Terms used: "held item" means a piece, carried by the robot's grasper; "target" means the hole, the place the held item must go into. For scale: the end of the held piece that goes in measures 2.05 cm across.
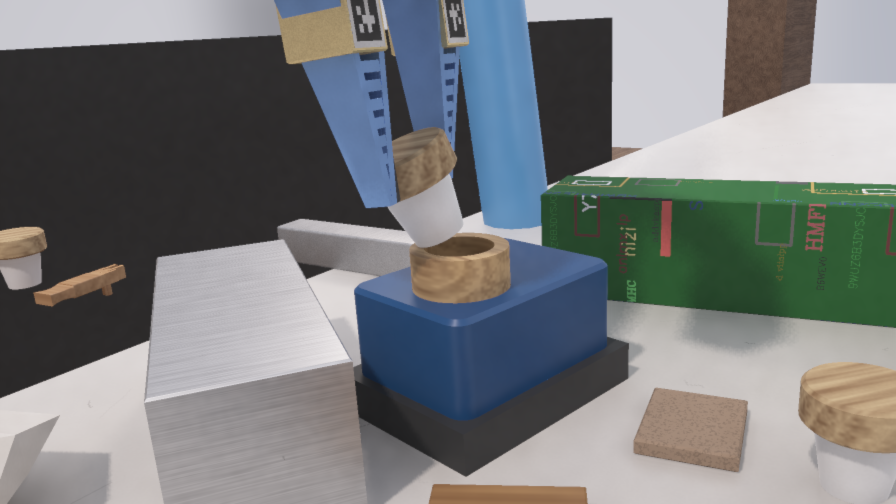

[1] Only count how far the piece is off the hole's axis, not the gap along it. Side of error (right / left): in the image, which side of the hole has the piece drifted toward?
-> Left

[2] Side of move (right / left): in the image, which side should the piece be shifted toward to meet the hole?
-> Right

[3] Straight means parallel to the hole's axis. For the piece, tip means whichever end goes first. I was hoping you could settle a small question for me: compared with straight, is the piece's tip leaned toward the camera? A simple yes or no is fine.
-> No

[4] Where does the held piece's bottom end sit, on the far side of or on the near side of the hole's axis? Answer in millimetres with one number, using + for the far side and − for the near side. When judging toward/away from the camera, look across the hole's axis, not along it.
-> 1

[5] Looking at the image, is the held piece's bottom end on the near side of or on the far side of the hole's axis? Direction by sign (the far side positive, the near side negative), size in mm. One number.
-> 1
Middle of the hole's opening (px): (459, 246)
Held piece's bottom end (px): (439, 233)
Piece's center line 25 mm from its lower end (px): (403, 160)
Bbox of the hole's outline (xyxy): [423, 236, 494, 256]
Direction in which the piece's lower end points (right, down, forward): [0.42, 0.83, 0.37]
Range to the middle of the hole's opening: 22.3 cm
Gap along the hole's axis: 4 mm
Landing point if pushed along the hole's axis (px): (440, 246)
